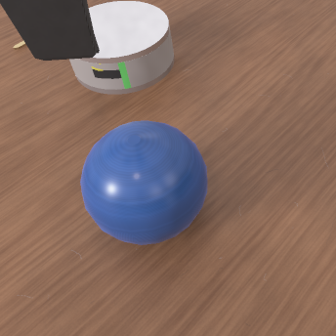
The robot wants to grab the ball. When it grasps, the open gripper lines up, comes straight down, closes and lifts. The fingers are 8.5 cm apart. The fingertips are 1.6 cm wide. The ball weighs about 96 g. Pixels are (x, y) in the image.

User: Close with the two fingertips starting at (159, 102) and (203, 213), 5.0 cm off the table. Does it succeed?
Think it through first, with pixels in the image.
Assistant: Way in: clear.
The fingers overlap it by 1.4 cm from their tips.
They meet a corner or a slope.
That's too steep for friction to hold.
Answer: No.
